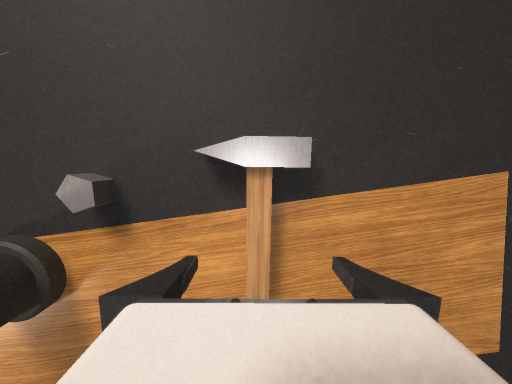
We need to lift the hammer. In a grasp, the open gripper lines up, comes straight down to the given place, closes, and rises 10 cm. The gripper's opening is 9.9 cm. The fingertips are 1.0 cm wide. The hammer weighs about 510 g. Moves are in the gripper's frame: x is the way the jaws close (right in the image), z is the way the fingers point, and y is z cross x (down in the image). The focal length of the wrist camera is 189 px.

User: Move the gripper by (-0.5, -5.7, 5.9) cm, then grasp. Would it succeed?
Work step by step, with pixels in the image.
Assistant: Open fingertips: (208, 178) and (307, 179)
Their height above the table: 0.9 cm
Way in: clear.
The fingers overlap it by 1.1 cm from their tips.
Width at the pads: 2.3 cm
Once gripped, the pads press on it head-on.
Weight: about 510 g
Center of mass: (262, 162), 1.7 cm horizontally from the middle of where it's gripped
The pads can hold that.
Answer: Yes.

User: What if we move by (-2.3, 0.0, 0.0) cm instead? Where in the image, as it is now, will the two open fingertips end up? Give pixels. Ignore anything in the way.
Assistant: (166, 261) and (301, 262)

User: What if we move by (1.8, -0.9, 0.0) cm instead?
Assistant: (222, 249) and (357, 251)

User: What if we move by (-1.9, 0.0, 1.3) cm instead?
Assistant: (178, 252) and (301, 253)

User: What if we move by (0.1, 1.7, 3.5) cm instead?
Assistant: (210, 259) and (316, 260)
